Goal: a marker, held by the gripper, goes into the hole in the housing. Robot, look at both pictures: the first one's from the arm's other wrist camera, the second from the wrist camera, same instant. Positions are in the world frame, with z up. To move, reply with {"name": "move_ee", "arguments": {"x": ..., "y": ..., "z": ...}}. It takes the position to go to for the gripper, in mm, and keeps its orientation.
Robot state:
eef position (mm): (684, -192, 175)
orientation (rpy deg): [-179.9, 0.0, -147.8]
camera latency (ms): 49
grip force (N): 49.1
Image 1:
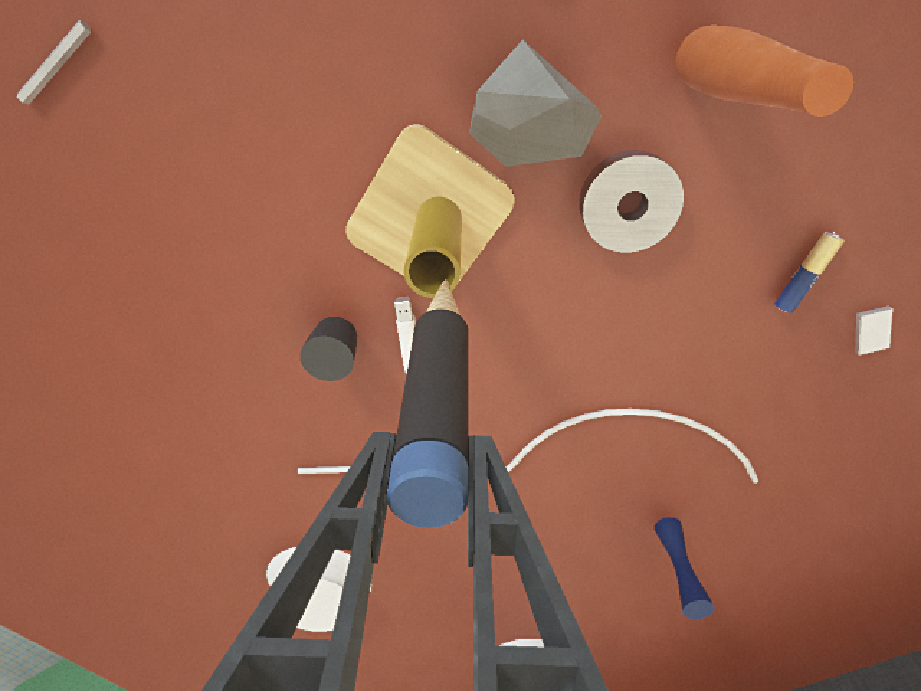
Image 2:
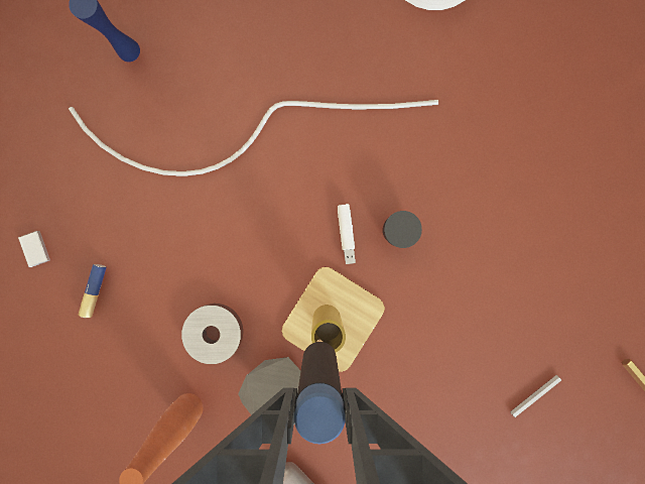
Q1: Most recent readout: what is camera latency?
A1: 49 ms
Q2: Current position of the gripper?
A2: (684, -192, 175)
